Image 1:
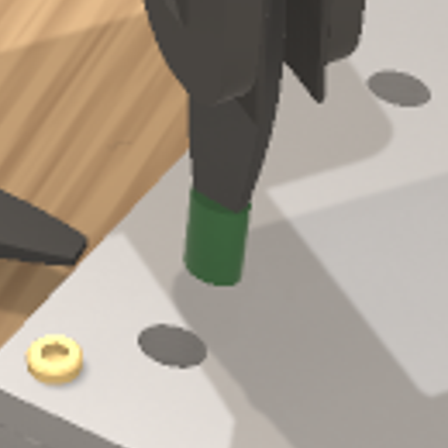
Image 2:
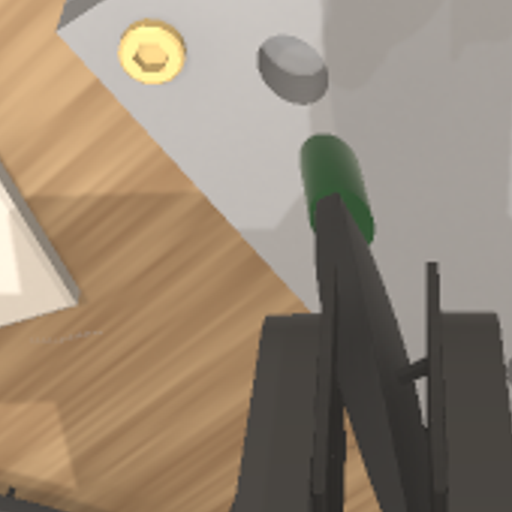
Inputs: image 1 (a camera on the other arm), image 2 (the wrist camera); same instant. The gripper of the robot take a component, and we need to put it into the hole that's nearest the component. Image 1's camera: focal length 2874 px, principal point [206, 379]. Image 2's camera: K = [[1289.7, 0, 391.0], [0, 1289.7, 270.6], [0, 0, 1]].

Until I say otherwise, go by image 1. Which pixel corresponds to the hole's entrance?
[172, 346]

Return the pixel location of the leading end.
[212, 269]

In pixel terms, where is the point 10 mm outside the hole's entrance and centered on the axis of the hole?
[175, 270]

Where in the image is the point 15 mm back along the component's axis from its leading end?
[227, 138]

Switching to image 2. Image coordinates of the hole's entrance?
[293, 70]

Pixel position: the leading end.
[329, 165]

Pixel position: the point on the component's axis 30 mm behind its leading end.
[384, 419]

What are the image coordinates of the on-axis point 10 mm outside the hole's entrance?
[292, 135]

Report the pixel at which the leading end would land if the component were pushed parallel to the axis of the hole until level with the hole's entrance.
[327, 92]

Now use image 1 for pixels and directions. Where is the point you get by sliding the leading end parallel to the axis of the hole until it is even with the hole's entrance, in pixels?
[208, 352]

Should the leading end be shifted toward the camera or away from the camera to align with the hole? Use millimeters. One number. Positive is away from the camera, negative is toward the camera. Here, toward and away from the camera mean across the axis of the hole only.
+0.6

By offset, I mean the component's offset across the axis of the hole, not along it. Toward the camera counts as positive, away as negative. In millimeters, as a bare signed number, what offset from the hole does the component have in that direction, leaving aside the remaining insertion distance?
0.6

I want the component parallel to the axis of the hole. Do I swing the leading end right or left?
right

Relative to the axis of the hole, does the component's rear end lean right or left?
right

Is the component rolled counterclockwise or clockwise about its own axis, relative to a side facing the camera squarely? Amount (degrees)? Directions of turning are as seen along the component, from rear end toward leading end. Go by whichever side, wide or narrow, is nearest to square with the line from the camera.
clockwise, 35°

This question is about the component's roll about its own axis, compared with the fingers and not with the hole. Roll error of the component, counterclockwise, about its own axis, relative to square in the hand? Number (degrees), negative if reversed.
+24

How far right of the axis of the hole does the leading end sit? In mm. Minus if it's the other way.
+3.5

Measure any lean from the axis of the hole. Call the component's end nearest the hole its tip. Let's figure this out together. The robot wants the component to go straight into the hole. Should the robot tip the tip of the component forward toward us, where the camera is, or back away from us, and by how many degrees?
Back away from us, 6 degrees.

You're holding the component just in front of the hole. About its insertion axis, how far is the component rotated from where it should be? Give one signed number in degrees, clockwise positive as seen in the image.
+8°

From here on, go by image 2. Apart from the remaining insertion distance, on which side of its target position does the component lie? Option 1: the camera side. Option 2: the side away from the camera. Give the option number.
2

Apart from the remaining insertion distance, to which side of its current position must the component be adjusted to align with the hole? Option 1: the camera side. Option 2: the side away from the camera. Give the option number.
1
